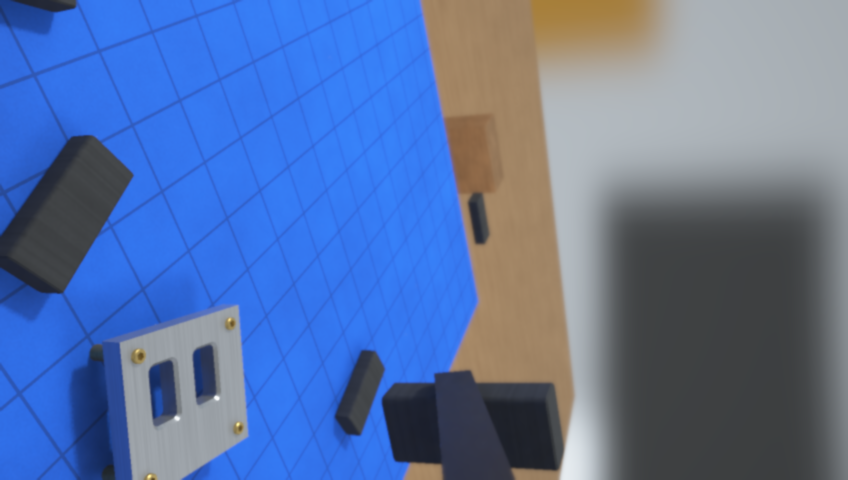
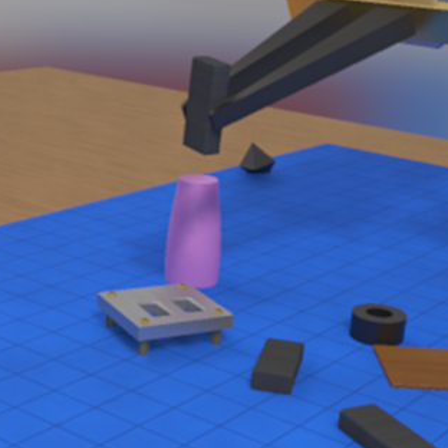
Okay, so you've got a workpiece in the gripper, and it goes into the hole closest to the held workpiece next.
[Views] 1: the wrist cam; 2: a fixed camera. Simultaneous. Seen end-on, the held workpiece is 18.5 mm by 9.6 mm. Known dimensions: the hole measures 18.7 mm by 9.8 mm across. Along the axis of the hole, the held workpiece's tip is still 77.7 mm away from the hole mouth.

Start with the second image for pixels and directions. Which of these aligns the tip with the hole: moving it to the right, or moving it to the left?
Left

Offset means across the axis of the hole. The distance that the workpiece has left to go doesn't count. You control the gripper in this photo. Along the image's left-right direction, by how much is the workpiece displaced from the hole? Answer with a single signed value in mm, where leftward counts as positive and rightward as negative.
-0.9 mm

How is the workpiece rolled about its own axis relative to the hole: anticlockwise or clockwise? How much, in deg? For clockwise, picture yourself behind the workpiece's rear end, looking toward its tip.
Anticlockwise, 8 deg

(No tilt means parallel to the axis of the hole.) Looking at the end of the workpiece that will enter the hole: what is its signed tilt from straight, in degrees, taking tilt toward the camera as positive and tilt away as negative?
-4°

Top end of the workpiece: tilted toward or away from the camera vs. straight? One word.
toward

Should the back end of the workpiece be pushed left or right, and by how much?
Left, 3°

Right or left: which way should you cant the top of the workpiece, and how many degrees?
Left, 3 degrees
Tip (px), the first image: x=394, y=421
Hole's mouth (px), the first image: x=165, y=393
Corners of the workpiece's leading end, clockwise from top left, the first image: x=394, y=382, x=407, y=443, x=394, y=462, x=380, y=398
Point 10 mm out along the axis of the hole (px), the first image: x=191, y=396
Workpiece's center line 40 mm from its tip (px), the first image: x=549, y=425
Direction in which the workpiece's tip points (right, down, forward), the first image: [-0.91, 0.10, 0.39]
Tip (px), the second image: x=200, y=149
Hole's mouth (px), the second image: x=187, y=304
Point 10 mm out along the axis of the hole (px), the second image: x=189, y=285
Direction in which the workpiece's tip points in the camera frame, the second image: [-0.10, 0.90, 0.43]
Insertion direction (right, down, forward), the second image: [-0.05, 0.93, 0.35]
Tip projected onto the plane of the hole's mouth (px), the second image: x=189, y=304
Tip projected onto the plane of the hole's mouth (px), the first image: x=163, y=394
